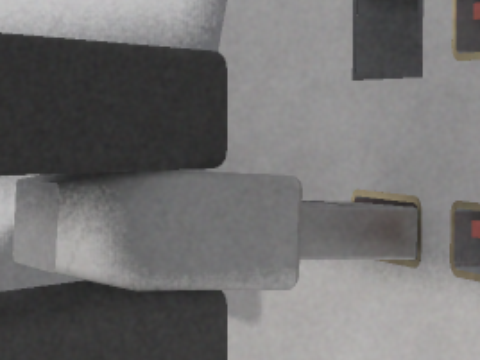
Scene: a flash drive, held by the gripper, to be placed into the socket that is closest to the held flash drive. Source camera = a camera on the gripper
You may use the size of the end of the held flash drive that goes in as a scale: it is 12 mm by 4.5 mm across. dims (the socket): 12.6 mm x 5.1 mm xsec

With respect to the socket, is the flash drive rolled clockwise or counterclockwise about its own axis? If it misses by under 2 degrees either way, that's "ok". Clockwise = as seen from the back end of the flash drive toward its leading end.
ok
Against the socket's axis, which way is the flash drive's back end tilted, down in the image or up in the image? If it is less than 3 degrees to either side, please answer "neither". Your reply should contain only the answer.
neither
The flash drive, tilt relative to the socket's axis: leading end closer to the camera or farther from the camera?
Farther
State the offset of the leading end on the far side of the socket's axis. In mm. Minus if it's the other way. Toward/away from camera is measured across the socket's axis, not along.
-2.9
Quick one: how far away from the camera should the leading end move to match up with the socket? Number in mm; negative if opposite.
+2.9
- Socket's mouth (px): (384, 227)
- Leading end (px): (382, 229)
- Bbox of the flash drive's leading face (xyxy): [348, 201, 419, 260]
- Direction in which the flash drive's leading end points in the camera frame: [0.88, 0.05, 0.47]
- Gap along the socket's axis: 1.7 mm
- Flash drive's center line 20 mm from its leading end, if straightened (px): (169, 236)
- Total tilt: 4.2 degrees
